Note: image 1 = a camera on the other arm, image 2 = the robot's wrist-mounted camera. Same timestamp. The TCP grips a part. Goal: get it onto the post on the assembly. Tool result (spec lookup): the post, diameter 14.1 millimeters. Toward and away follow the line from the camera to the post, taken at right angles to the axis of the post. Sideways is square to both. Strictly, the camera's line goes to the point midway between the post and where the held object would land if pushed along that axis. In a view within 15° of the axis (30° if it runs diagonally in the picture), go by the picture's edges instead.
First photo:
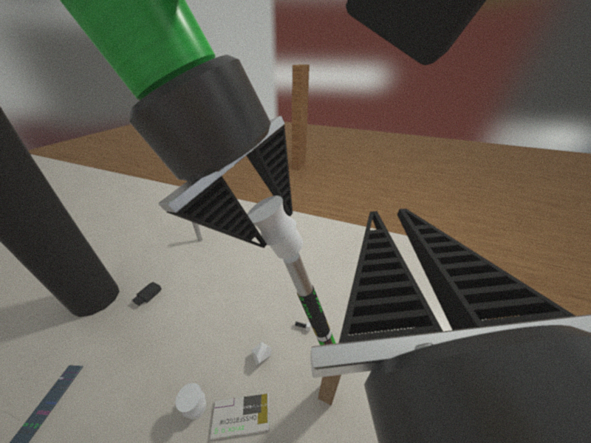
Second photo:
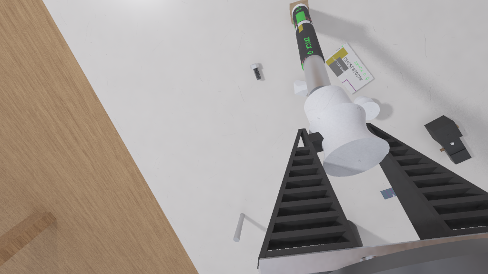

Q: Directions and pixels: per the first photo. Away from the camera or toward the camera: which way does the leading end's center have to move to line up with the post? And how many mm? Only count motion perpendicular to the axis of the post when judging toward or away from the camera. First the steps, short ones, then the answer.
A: The first photo: leading end at (289, 247), post at (291, 257)
The second photo: leading end at (324, 102), post at (321, 95)
Let g be the gap along the axis, d the offset away from the first photo's camera, and s the offset to the right in the first photo
s ≈ 1.7 mm
In the first photo it looks 7.4 mm out along the axis: 0.83 g + 0.56 d = 7.4
In the second photo it looks 0.9 mm across the axis (right is positive): -0.86 d - 0.51 s = 0.9
Solving: g = 10.3 mm, d = -2.1 mm
Answer: Away, 2.1 mm
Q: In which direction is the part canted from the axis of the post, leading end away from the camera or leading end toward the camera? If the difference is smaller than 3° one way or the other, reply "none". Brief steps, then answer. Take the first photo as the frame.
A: If it were straight, the part would be seen about 58° from end-on
It's seen about 53° from end-on
Its tail end leans 58 - 53 = 5° toward the camera, so its leading end points away from the camera
Answer: Away
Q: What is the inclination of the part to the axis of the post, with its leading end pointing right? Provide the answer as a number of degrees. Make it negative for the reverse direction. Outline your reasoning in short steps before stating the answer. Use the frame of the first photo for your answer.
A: Leading end at (289, 247)
30 mm back along its center line: (270, 218)
If it were straight, that would be at (275, 214)
The difference has a component of 6.4 px left
At about 1.41 px/mm, that's 6.4 / 1.41 = 4.5 mm
Its tail end leans asin(4.5 / 30) = 9° that way, so its leading end points right
Answer: 9
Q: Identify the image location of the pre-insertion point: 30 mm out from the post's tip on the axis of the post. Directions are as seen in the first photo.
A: (278, 226)
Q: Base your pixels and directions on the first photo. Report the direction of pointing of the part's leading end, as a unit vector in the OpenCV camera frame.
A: [0.43, 0.73, 0.53]
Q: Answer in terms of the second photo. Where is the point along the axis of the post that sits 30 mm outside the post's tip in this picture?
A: (330, 131)
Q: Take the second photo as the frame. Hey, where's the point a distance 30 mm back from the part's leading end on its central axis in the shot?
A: (346, 143)
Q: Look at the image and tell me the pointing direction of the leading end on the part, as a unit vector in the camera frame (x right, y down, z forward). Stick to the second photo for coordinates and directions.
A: [-0.10, -0.73, 0.67]
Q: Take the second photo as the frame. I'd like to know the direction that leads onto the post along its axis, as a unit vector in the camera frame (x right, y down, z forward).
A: [0.08, -0.73, 0.68]
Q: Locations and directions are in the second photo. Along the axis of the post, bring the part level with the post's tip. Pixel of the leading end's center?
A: (321, 91)
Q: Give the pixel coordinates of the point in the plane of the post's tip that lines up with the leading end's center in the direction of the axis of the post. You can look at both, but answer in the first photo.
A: (293, 257)
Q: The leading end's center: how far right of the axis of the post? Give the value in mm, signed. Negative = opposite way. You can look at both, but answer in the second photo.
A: 0.9
